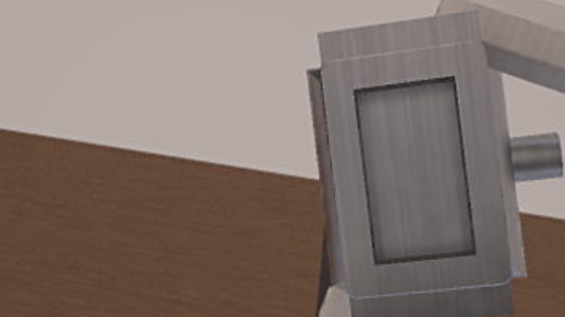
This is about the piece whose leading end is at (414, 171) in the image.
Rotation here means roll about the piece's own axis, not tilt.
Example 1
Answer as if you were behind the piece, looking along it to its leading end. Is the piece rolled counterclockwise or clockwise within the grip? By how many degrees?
Clockwise, 28 deg
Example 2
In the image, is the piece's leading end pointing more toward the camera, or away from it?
Toward
